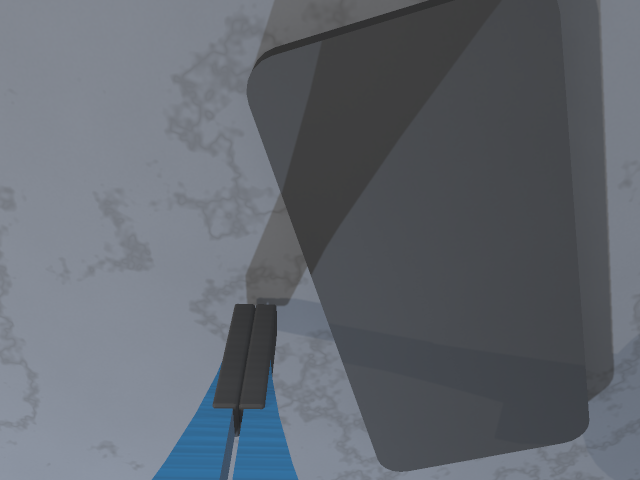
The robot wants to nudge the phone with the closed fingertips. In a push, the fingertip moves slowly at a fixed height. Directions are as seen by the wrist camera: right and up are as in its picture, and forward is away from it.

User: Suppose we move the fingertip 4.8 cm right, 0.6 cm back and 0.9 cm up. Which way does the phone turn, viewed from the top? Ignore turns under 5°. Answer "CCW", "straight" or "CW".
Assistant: straight
